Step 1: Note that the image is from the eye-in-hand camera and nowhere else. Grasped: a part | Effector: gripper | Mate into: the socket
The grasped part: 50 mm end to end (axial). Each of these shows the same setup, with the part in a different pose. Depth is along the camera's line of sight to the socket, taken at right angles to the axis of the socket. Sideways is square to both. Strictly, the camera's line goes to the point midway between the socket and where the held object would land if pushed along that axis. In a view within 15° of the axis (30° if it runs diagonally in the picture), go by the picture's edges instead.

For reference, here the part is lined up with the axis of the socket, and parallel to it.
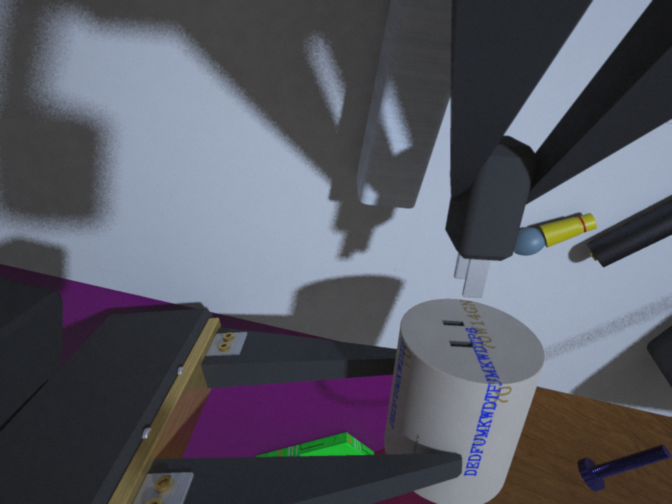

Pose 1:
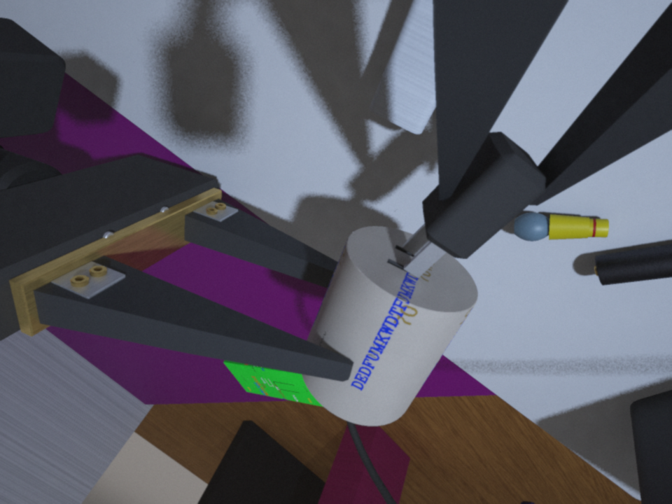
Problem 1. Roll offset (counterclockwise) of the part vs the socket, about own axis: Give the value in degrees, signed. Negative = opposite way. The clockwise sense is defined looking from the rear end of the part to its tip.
+17
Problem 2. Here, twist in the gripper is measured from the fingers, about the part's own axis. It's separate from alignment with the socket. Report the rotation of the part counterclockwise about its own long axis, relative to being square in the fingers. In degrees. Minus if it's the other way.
-4
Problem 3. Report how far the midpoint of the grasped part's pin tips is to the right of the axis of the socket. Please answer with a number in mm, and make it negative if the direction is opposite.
+3.0
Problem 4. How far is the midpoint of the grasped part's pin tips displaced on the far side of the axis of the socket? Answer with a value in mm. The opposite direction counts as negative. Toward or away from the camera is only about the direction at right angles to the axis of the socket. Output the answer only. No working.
-3.1
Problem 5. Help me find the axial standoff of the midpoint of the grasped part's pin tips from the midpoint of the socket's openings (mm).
1.6 mm

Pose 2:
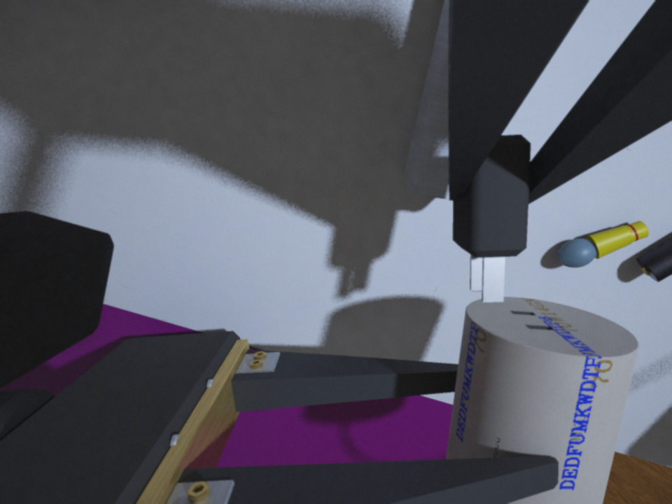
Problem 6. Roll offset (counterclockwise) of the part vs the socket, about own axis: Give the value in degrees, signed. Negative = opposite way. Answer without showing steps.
0
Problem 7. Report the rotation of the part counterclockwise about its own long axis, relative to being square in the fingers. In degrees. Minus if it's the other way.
0
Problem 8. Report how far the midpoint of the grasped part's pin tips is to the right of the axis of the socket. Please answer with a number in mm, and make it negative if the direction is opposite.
-14.6
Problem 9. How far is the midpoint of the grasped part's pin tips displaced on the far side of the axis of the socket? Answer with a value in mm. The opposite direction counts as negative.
-6.8
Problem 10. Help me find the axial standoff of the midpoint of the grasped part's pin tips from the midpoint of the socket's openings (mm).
7.3 mm

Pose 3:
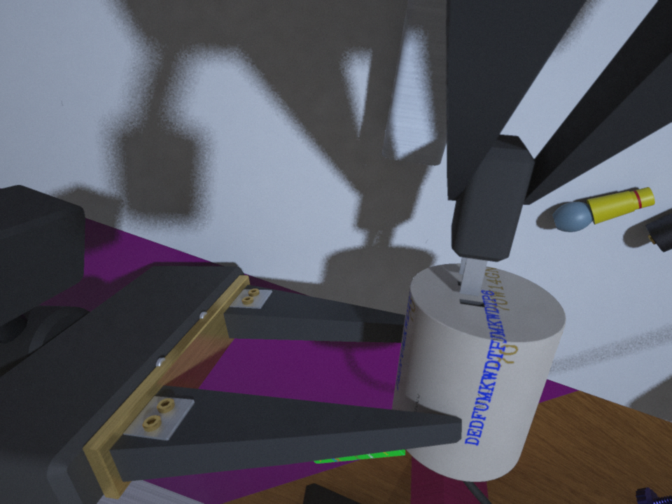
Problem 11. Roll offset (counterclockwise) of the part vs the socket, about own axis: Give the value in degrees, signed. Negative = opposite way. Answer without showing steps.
-1
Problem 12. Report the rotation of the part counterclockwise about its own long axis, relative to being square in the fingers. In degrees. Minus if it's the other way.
-11
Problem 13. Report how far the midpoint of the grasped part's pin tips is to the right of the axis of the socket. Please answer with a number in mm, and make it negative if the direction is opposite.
-1.4
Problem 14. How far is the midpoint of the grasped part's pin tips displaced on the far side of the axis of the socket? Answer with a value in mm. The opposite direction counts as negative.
+3.3
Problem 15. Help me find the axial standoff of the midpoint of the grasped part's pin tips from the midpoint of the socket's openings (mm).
1.6 mm

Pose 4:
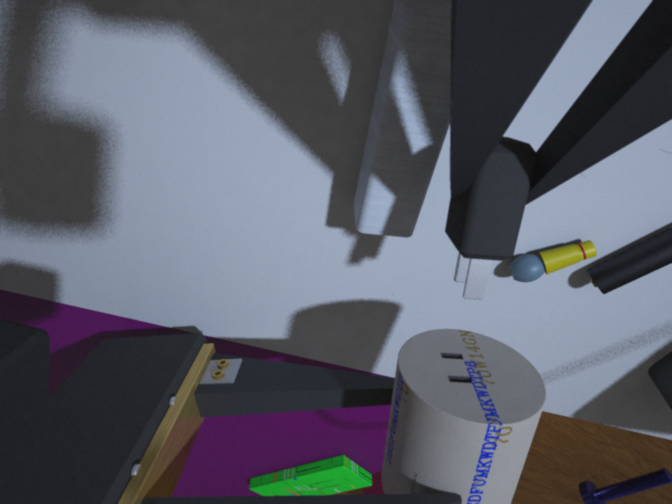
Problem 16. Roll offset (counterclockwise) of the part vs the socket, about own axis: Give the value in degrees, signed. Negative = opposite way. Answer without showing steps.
0
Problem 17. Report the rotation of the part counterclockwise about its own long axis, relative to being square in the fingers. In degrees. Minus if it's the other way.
0
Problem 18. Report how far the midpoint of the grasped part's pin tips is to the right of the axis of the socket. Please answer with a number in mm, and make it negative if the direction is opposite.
-1.6
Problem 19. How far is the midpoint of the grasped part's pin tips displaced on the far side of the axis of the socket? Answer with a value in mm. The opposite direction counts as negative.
+5.0
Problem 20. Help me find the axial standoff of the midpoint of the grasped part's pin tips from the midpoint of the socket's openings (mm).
28.7 mm

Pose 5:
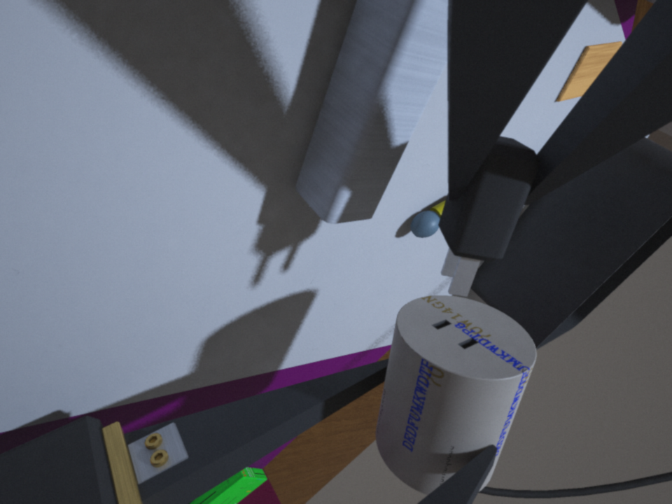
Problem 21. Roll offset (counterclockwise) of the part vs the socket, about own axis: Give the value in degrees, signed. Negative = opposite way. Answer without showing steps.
-37
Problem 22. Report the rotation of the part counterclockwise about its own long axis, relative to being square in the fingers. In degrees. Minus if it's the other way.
0
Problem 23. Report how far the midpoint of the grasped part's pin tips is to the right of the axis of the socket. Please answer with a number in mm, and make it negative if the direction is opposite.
-4.6
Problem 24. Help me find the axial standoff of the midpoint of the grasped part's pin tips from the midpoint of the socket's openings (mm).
20.0 mm
